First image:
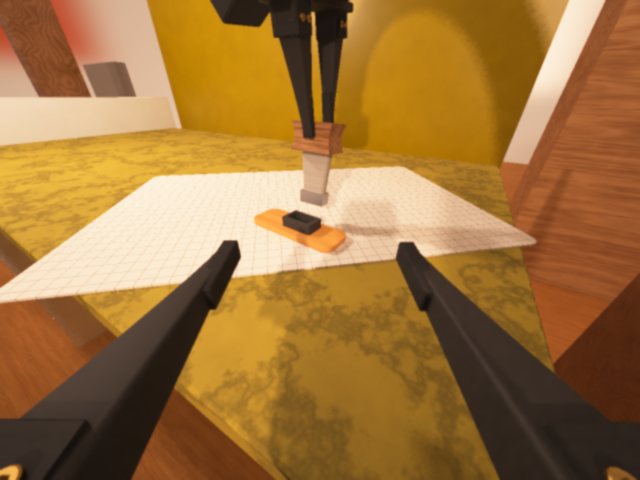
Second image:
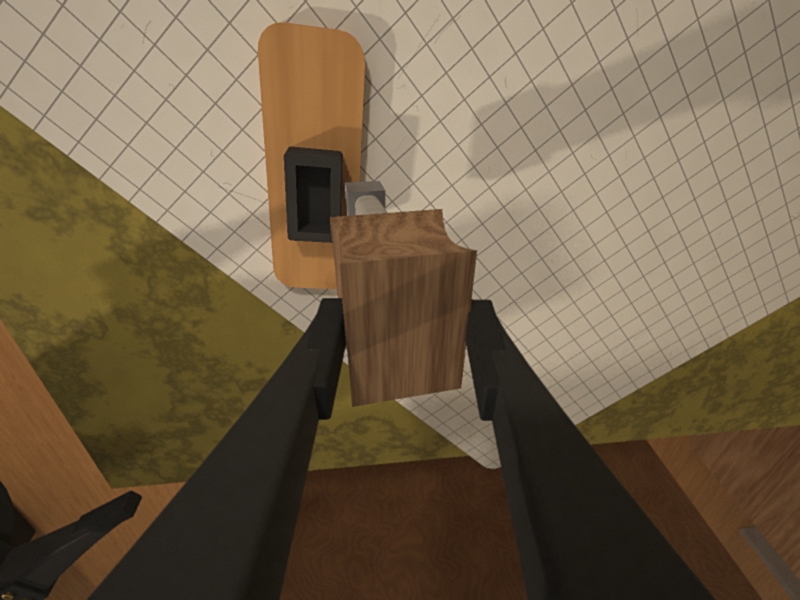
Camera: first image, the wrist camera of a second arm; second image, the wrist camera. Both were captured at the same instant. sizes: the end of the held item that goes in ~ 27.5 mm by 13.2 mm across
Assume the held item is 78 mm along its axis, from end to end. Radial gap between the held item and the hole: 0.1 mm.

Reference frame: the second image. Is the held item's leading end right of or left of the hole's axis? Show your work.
Tip at (363, 215), hole at (313, 201)
Gap along the axis ≈ 9.9 mm
Pushed straight in, it lands at (363, 206)
Its miss has a component of 49.9 px right
Scale that way ≈ 2.49 px/mm
Offset = 49.9 / 2.49 = 20.0 mm
Answer: Right
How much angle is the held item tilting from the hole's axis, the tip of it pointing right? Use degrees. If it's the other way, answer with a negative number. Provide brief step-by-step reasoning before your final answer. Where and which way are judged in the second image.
Tip at (363, 215)
50 mm back along its center line: (387, 278)
If it were straight, that would be at (366, 278)
The difference has a component of 20.5 px right
At about 3.41 px/mm, that's 20.5 / 3.41 = 6.0 mm
Its tail end leans asin(6.0 / 50) = 7° that way, so its tip points left
Answer: -7
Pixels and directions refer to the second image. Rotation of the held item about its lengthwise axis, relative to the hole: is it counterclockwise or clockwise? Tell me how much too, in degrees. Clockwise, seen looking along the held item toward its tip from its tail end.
6° counterclockwise
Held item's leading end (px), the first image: (313, 202)
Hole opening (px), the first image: (301, 217)
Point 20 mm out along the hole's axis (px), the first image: (300, 199)
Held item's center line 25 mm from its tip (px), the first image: (315, 179)
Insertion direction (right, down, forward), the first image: [-0.01, 0.85, 0.53]
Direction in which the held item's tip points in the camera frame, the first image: [-0.08, 0.89, 0.44]
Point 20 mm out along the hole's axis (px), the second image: (309, 219)
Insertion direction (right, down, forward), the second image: [-0.11, -0.54, 0.84]
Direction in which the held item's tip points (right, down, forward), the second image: [-0.23, -0.53, 0.81]
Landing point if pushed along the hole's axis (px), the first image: (313, 211)
